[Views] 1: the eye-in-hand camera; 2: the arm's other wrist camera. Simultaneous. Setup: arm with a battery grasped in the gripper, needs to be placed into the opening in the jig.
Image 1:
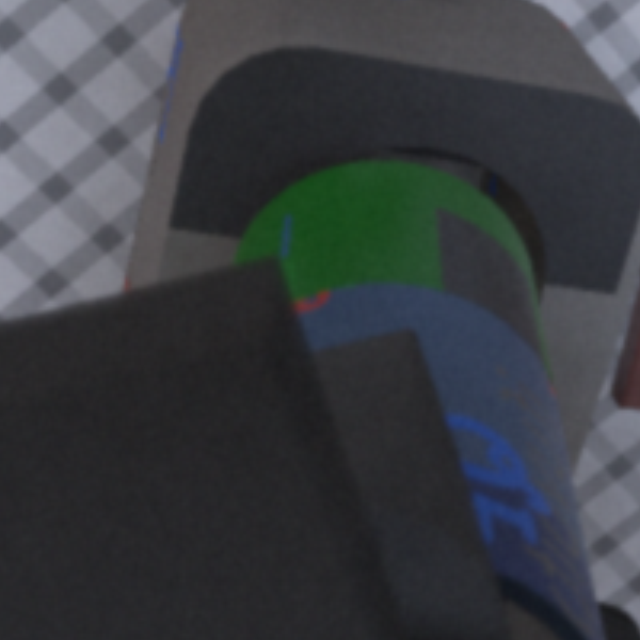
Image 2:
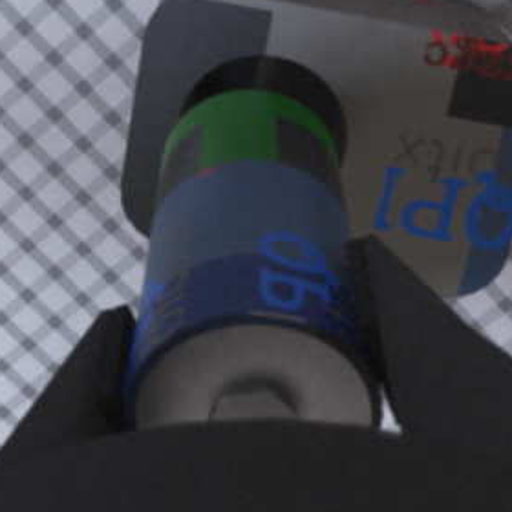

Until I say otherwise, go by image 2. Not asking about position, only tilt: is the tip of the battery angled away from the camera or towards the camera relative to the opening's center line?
towards
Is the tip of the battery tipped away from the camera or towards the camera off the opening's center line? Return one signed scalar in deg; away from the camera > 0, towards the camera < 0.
-7.7
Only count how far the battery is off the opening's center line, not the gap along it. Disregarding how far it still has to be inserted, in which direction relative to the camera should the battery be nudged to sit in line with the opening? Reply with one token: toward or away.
toward
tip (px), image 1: [380, 295]
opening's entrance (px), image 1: [401, 282]
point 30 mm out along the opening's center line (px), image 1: [452, 433]
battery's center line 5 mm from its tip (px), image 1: [381, 320]
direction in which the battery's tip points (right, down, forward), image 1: [0.01, -0.39, 0.92]
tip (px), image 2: [249, 167]
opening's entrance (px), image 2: [261, 137]
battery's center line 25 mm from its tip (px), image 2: [250, 246]
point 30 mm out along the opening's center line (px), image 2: [256, 204]
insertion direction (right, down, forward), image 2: [0.05, -0.26, 0.97]
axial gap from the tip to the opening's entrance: 6.6 mm
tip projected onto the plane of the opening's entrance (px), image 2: [251, 153]
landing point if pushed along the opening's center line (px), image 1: [371, 267]
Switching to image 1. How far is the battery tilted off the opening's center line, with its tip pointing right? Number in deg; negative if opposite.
8.3
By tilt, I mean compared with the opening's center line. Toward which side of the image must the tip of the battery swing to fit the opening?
Left
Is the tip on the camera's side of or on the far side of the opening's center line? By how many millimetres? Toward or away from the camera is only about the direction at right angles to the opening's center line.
3.1 mm to the camera's side
